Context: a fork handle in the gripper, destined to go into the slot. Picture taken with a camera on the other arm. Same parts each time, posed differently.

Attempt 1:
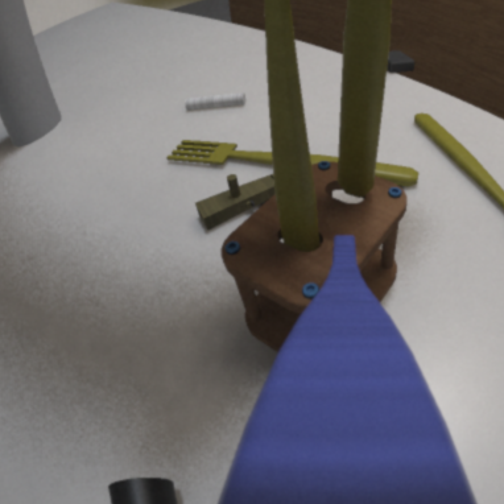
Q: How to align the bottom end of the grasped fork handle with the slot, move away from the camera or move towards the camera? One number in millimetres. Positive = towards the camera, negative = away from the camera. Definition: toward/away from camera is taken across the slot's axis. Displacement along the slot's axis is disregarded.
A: -1

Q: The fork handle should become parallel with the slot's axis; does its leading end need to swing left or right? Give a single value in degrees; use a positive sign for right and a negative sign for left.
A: 3

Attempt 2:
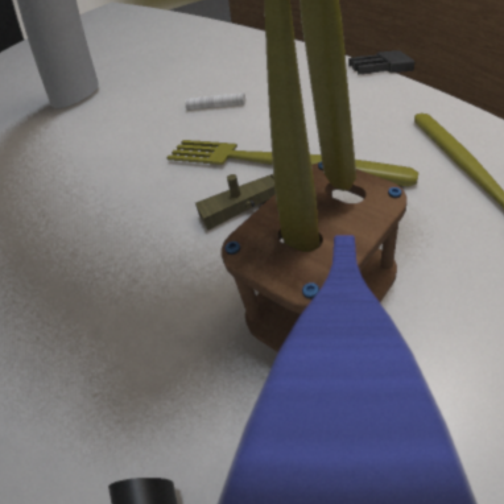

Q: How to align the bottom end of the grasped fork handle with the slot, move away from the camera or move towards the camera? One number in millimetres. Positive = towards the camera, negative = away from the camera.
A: -4

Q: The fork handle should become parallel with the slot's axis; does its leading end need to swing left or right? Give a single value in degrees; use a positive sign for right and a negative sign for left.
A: -5

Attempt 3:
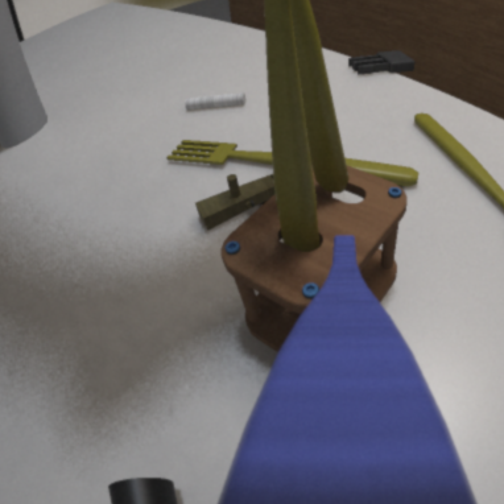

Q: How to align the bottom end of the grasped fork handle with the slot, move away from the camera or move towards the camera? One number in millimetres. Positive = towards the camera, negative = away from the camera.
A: 1

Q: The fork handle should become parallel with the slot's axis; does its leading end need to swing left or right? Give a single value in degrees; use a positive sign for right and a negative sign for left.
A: -10

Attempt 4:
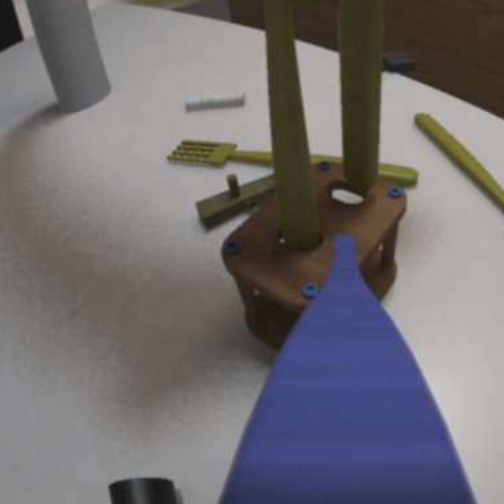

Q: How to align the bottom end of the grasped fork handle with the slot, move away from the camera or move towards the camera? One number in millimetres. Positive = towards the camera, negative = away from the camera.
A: -1

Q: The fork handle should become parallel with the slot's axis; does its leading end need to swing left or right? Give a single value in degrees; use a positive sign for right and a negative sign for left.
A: -1

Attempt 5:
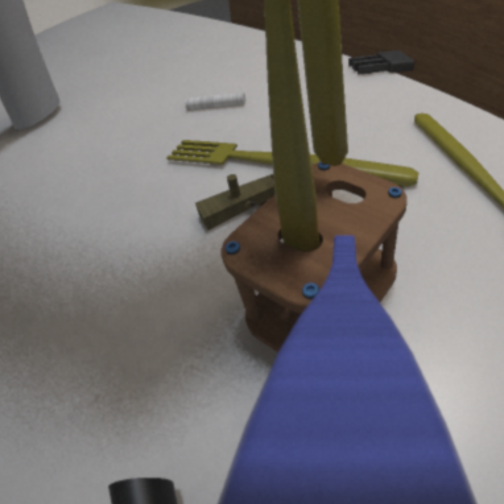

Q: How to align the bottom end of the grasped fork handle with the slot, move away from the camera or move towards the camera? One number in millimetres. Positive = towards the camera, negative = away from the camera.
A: 3

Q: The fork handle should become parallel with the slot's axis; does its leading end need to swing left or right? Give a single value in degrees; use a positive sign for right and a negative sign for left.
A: -3

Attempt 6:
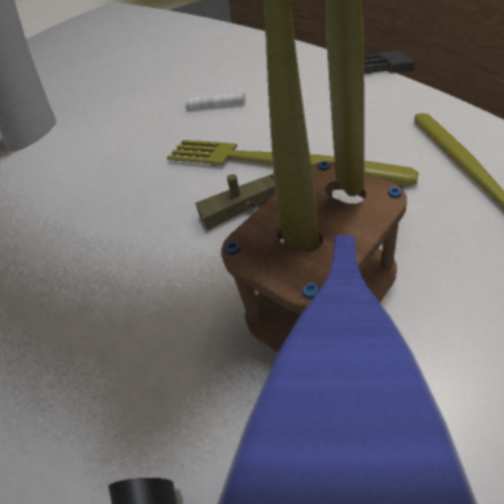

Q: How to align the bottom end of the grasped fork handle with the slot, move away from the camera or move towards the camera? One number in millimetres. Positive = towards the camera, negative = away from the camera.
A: -1

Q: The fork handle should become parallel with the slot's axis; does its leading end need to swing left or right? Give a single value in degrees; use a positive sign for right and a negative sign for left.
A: -2
